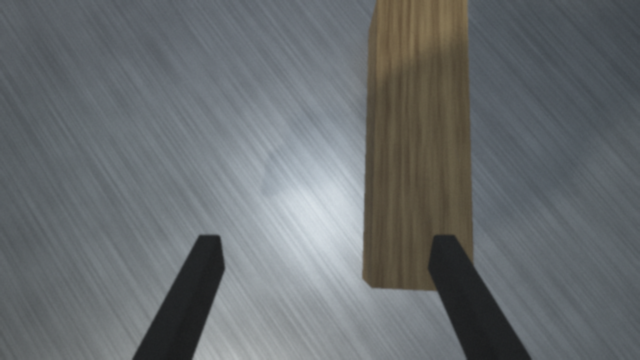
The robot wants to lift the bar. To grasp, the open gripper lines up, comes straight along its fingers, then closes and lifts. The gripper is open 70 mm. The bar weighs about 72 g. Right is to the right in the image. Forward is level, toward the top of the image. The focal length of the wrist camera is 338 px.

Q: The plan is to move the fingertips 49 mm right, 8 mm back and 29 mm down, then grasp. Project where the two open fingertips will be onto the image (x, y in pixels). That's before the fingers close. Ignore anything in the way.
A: (357, 269) and (523, 269)

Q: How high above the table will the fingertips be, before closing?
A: 10 mm

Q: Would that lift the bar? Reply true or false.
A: true

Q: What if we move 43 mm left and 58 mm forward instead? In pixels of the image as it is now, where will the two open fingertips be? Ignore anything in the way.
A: (113, 91) and (305, 91)

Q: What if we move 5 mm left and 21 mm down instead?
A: (225, 249) and (400, 249)

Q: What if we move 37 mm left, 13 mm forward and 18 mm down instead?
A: (142, 215) and (319, 216)
